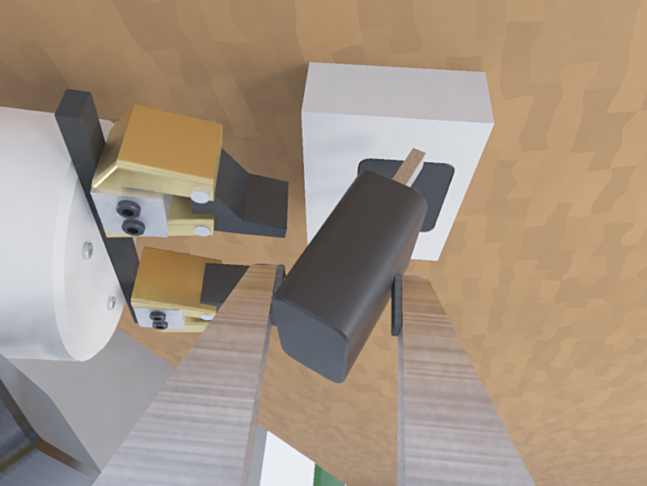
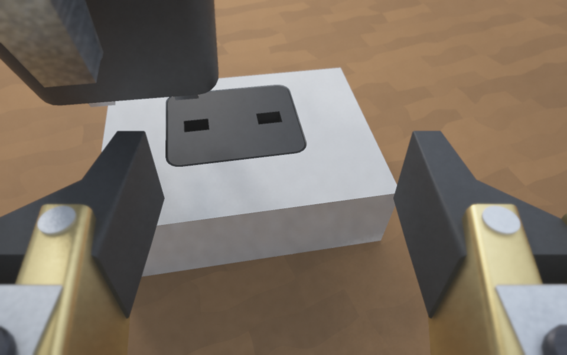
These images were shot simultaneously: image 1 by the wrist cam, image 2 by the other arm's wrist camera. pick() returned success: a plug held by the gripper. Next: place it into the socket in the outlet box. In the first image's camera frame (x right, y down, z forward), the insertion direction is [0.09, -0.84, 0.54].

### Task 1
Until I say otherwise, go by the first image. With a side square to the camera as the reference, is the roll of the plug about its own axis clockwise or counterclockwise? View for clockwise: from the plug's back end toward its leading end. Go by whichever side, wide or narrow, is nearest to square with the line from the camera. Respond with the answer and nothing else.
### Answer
counterclockwise
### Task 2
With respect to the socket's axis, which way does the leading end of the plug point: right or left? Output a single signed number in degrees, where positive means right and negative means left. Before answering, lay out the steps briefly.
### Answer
Leading end at (411, 181)
50 mm back along its center line: (330, 312)
If it were straight, that would be at (415, 336)
The difference has a component of 85.5 px left
At about 4.0 px/mm, that's 85.5 / 4.0 = 21.4 mm
Its back end leans asin(21.4 / 50) = 25° that way, so its leading end points right
=> 25
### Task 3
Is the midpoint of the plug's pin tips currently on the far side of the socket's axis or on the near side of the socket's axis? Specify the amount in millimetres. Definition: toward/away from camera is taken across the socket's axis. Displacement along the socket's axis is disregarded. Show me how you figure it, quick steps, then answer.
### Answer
The first image: leading end at (411, 181), socket at (399, 199)
The second image: leading end at (145, 96), socket at (233, 121)
Let g be the gap along the axis, d the offset away from the first image's camera, and s the offset to the right in the first image
s ≈ 4.2 mm
In the first image it looks -5.2 mm out along the axis: 0.78 g + 0.63 d - 0.01 s = -5.2
In the second image it looks -23.1 mm across the axis (right is positive): 0.98 d - 0.21 s = -23.1
Solving: g = 11.7 mm, d = -22.7 mm
=> 22.7 mm to the near side
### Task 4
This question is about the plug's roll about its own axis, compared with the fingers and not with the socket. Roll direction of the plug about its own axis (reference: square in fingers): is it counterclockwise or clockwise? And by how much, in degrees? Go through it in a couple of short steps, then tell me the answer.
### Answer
Across its leading end, its midline runs from (405, 179) to (417, 184)
Square in the fingers, that would run from (405, 179) to (417, 184)
So it's rolled about 0°
=> 0°
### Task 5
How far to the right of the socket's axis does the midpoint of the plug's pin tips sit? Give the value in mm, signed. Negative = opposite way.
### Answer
4.2
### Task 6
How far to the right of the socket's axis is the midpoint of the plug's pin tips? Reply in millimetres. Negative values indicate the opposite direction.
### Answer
4.2
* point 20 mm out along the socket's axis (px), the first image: (399, 245)
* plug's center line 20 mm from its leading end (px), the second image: (127, 56)
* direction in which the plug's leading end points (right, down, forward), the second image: [-0.11, 0.27, 0.96]
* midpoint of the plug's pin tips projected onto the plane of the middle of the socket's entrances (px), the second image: (154, 128)
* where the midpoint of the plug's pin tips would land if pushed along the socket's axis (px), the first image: (411, 153)
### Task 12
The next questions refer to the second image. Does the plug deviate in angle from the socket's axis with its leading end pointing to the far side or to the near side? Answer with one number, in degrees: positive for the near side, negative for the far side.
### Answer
-26
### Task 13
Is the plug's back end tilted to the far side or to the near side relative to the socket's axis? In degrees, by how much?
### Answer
26° to the near side
